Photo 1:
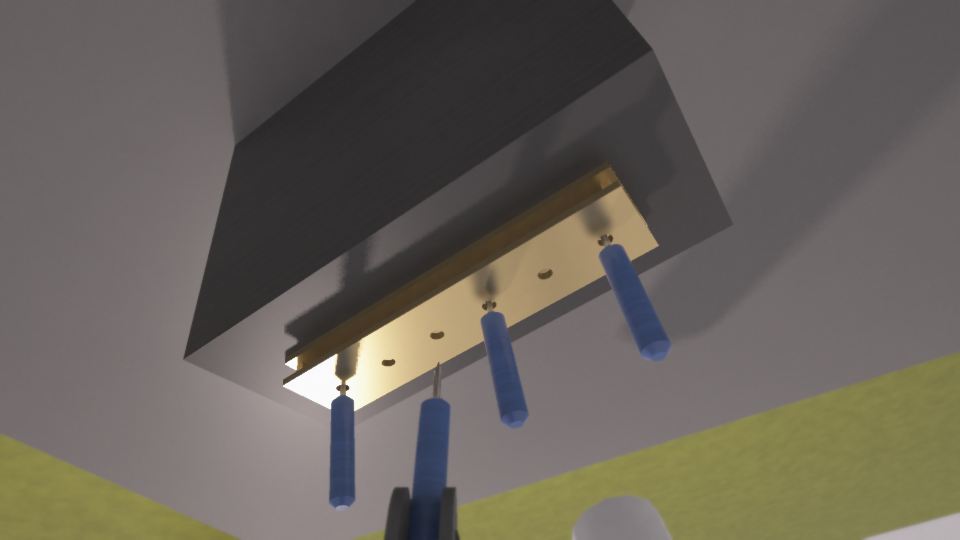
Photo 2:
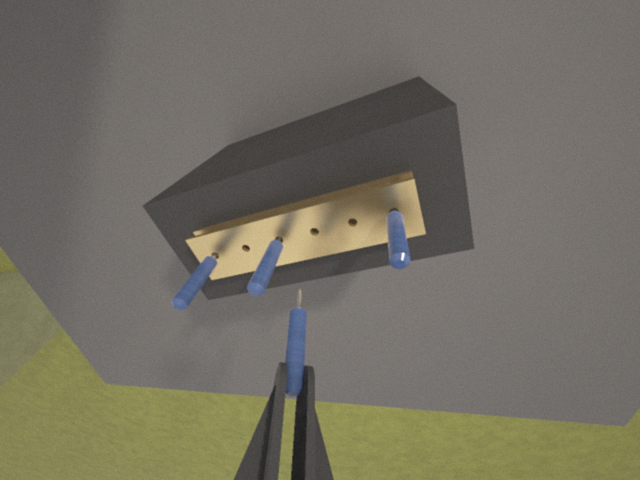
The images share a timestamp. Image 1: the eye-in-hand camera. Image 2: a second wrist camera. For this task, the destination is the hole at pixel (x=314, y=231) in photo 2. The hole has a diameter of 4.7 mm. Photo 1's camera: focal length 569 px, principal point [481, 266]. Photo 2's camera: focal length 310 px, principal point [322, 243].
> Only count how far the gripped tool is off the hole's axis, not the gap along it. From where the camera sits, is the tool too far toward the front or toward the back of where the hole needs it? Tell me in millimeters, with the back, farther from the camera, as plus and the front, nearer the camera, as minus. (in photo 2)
+19 mm
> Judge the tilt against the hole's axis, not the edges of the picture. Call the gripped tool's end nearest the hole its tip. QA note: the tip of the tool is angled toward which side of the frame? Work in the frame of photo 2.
Left
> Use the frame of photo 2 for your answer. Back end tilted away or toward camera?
away
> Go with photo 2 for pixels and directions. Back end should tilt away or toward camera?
toward
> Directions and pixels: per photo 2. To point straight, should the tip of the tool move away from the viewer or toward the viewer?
away
